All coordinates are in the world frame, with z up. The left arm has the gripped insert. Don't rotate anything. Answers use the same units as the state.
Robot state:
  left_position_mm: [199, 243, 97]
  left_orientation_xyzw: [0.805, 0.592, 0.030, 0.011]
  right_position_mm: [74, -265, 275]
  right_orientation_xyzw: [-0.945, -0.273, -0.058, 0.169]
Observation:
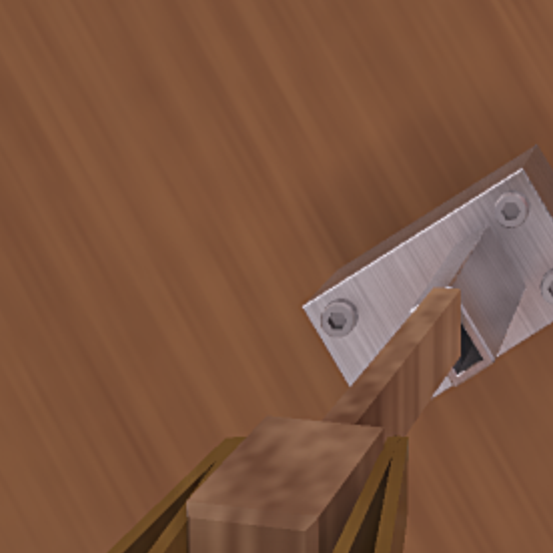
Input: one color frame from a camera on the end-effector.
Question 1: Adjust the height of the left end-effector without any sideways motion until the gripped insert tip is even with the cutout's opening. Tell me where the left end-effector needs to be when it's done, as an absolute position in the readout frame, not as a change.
[199, 243, 96]

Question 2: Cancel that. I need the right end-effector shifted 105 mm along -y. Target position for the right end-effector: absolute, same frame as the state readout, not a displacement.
[74, -370, 275]
